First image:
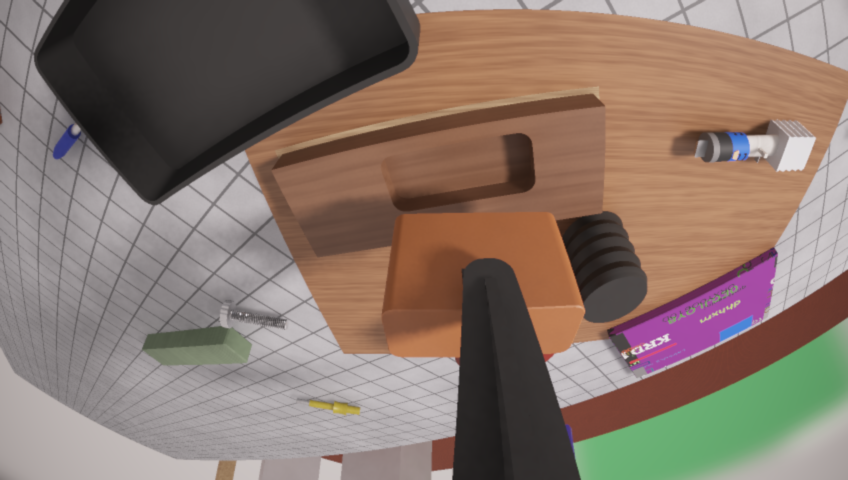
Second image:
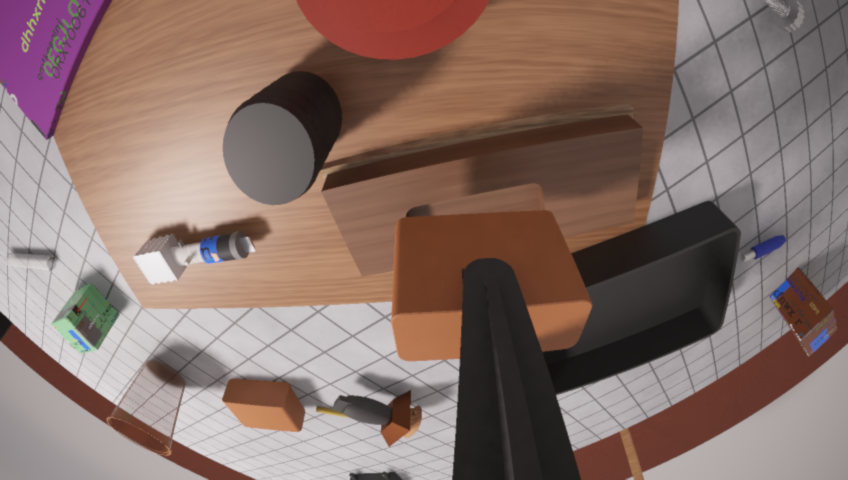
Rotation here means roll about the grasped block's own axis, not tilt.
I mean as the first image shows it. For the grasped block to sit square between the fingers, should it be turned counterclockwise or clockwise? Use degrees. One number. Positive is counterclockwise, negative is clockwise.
0
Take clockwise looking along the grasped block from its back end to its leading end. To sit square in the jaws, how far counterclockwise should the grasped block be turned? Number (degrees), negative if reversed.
0
